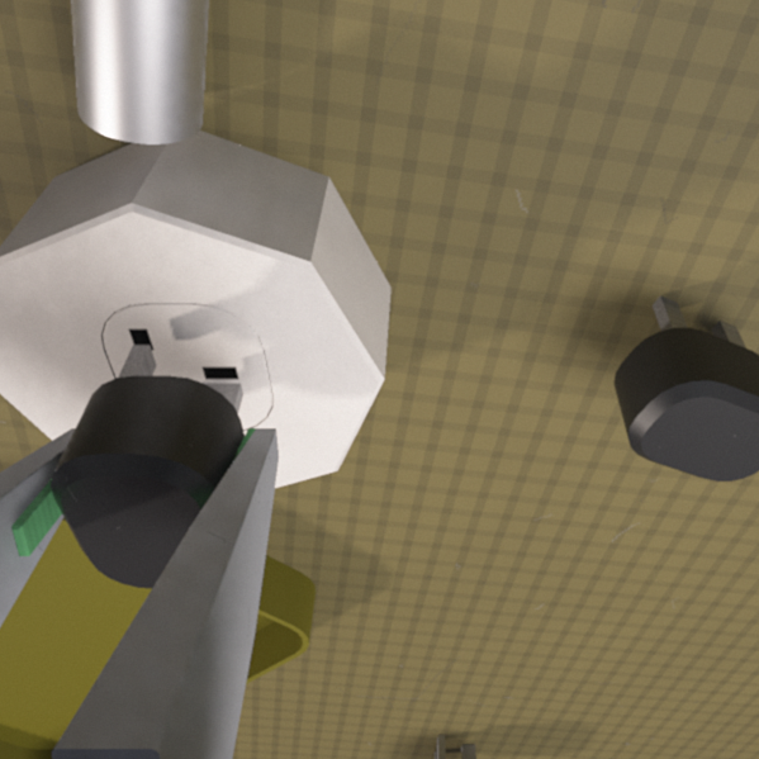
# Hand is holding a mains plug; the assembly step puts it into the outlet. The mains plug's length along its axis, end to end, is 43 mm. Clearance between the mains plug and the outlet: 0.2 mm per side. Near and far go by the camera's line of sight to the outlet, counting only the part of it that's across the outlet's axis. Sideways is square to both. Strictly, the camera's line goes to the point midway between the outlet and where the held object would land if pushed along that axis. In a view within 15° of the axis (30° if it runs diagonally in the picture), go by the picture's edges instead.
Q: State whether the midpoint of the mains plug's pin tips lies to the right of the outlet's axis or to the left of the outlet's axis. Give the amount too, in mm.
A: 2 mm right
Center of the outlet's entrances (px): (190, 373)
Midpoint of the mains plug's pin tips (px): (195, 387)
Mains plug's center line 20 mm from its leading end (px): (174, 449)
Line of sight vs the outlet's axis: 46°
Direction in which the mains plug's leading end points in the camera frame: [0.00, -0.66, 0.75]
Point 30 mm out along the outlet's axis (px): (157, 466)
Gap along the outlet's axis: 5 mm
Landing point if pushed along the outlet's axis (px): (200, 373)
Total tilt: 0°
